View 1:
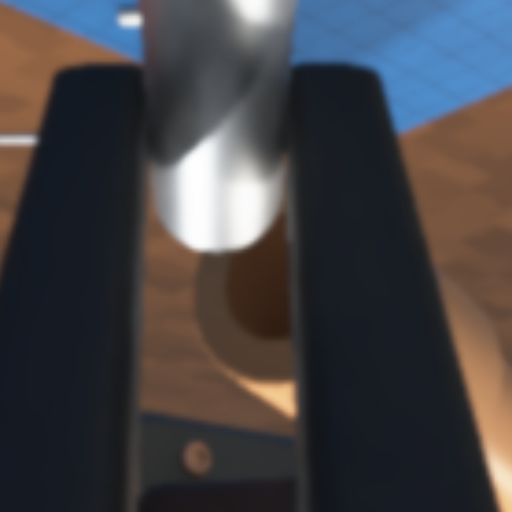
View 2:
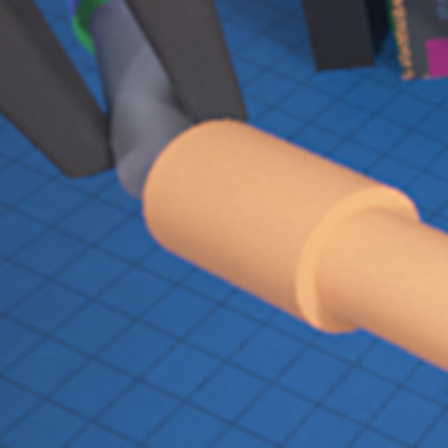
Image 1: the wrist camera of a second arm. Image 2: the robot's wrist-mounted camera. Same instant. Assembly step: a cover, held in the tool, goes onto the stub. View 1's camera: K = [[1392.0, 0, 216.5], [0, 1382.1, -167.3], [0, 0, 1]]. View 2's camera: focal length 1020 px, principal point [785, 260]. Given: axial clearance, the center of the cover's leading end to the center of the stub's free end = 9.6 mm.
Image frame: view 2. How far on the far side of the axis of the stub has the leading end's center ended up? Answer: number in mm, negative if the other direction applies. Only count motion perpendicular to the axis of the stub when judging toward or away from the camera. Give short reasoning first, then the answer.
View 2: leading end at [212, 189], stub at [164, 173]
View 1: leading end at [282, 274], stub at [217, 188]
Let g be the gap along the axis, d the offset away from view 2's camera, and s the offset to the right in view 2
s ≈ 4.5 mm
In view 2 it looks 2.7 mm out along the axis: 0.59 g + 0.81 d - 0.02 s = 2.7
In view 1 it looks 6.6 mm out along the axis: 0.45 g - 0.87 d - 0.19 s = 6.6
Solving: g = 9.6 mm, d = -3.6 mm
Final answer: -3.6

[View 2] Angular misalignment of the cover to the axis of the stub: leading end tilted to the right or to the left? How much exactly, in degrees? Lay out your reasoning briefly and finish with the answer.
Leading end at [212, 189]
30 mm back along its center line: [398, 277]
If it were straight, that would be at [263, 363]
The difference has a component of 152.9 px to the right
At about 10.32 px/mm, that's 152.9 / 10.32 = 14.8 mm
Its back end leans asin(14.8 / 30) = 30° that way, so its leading end points to the left
Final answer: 30° left

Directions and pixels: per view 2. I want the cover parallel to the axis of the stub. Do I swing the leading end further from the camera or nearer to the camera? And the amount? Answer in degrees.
8° nearer

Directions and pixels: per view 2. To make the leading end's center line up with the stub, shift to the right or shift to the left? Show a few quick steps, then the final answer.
Leading end at [212, 189], stub at [164, 173]
Gap along the axis ≈ 9.6 mm
Pushed straight on, it lands at [199, 143]
Its miss has a component of 41.6 px to the right
Scale that way ≈ 9.16 px/mm
Offset = 41.6 / 9.16 = 4.5 mm
Final answer: Left
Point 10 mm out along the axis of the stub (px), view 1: [217, 246]
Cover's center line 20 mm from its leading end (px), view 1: [390, 358]
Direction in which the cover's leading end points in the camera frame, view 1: [-0.51, -0.58, -0.64]
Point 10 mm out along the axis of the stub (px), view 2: [176, 222]
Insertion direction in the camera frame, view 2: [-0.50, -0.64, 0.59]
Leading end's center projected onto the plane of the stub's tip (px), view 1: [287, 220]

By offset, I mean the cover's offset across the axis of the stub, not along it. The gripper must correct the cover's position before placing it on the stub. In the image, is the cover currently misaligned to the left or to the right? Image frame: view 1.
To the right

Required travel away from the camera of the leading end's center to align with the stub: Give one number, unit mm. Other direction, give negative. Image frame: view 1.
2.3

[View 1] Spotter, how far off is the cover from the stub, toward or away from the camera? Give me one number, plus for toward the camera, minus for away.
+2.3 mm
